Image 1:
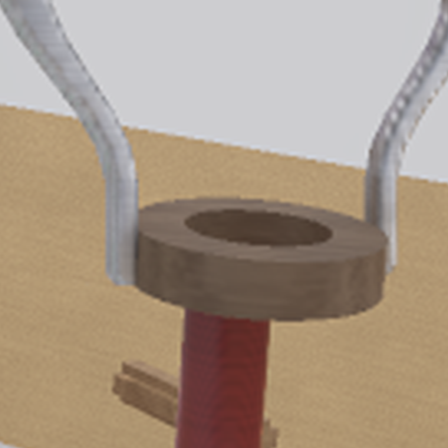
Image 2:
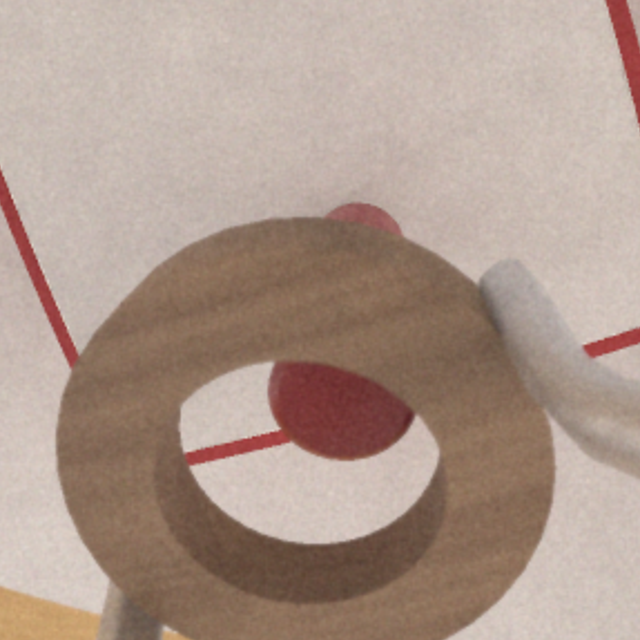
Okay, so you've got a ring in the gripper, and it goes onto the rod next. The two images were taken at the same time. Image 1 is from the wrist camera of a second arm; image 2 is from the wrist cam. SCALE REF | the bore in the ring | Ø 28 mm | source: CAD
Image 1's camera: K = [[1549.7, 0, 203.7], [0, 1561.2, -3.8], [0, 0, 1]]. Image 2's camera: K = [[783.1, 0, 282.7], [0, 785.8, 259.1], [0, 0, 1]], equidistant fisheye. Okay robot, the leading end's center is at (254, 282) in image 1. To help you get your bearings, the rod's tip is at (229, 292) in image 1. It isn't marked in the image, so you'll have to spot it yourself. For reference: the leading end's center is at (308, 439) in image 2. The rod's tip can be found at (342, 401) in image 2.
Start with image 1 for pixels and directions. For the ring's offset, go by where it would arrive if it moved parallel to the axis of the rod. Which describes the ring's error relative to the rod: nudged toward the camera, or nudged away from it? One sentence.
It's nudged away from the camera.
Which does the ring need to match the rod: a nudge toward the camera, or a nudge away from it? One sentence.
It needs a nudge toward the camera.
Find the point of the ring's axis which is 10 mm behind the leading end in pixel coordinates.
(258, 229)
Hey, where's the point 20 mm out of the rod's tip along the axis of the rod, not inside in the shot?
(237, 186)
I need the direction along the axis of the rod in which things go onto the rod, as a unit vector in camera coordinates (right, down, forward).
[-0.07, 0.99, 0.09]
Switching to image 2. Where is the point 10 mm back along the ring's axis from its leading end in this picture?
(298, 492)
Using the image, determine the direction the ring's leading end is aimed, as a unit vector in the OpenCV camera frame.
[0.12, -0.30, 0.95]
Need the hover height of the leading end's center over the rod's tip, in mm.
2 mm
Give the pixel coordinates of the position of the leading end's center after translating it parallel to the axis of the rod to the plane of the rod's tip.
(310, 432)
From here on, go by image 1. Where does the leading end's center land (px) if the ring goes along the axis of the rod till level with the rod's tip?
(253, 290)
